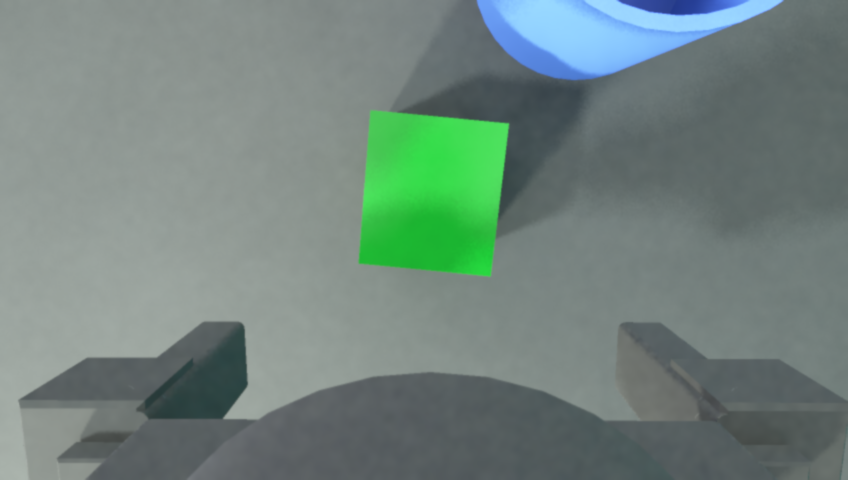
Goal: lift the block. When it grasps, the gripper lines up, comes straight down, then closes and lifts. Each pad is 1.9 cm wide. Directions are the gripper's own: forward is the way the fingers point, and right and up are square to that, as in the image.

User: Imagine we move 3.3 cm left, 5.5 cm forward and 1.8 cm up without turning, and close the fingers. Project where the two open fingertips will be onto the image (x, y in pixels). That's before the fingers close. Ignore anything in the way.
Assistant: (201, 249) and (472, 249)

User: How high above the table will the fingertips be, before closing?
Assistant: 3.5 cm

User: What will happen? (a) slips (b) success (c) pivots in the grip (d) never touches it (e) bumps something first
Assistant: e
